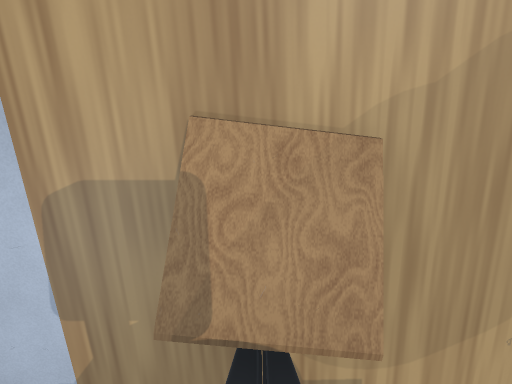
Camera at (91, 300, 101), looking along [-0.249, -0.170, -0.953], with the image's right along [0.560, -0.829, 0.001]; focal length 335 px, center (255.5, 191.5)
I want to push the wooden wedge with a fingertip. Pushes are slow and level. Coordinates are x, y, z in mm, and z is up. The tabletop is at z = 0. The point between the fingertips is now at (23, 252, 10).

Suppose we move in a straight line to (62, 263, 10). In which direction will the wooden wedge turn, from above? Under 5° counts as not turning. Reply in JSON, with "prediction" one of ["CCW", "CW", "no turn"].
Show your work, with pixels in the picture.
The push goes from (261, 348) to (302, 244).
In the picture, it goes mostly up.
The center of mass is at (273, 243).
The push's line passes right of the center of mass.
Pushing up, right of the center of mass, turns it counterclockwise.
Answer: {"prediction": "CCW"}

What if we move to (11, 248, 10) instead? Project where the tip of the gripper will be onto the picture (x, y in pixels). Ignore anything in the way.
(251, 376)
